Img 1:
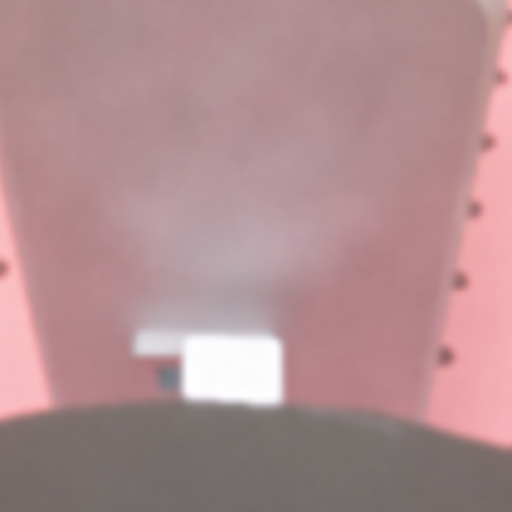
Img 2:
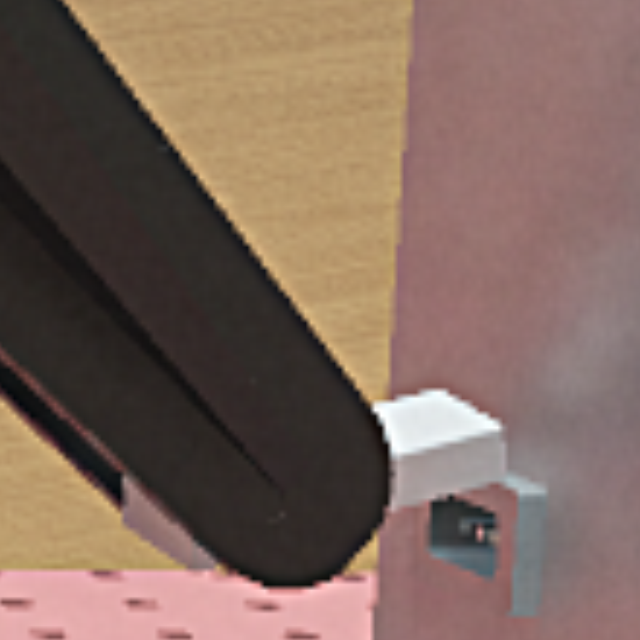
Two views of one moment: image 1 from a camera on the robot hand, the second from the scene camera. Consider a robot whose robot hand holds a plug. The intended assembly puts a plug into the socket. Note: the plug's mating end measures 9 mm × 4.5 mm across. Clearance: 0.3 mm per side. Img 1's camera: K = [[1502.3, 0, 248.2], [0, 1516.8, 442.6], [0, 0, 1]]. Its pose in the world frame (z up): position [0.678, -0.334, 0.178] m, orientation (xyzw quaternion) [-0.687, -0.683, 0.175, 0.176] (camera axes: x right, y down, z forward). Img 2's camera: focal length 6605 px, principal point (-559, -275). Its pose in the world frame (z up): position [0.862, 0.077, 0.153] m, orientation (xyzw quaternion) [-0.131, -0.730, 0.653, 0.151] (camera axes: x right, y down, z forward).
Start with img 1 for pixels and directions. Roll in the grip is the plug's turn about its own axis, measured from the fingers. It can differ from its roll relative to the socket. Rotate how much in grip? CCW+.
+7°
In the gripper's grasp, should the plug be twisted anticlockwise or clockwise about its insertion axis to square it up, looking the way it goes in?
Anticlockwise
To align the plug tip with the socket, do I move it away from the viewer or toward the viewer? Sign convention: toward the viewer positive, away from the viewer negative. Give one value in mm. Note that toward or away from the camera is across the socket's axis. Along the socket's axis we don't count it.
-8.3
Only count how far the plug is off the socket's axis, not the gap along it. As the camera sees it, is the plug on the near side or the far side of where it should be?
the near side
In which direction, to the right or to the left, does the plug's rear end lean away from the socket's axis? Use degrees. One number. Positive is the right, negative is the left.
0
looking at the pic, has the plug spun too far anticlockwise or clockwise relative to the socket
clockwise
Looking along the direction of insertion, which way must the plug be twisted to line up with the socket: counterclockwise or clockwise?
counterclockwise
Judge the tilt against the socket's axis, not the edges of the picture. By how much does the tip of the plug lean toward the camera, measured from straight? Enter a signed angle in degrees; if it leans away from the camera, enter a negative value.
11°
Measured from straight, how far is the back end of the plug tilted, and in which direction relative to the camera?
11°, away from the camera
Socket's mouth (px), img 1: (205, 379)
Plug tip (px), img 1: (230, 346)
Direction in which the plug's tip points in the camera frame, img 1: [0.00, -0.95, 0.30]
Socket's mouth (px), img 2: (462, 533)
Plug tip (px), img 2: (474, 434)
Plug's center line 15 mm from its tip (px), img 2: (299, 480)
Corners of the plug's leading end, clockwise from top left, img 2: (441, 386), (506, 425), (508, 482), (443, 442)
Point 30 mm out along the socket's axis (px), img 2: (109, 551)
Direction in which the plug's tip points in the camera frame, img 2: [0.91, -0.19, 0.36]
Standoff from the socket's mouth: 1.3 mm
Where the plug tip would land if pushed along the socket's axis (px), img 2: (489, 433)
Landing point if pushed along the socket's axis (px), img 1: (230, 334)
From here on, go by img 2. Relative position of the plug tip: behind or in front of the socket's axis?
In front
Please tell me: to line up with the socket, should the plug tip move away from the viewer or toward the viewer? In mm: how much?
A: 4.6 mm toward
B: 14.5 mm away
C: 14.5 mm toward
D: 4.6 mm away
D
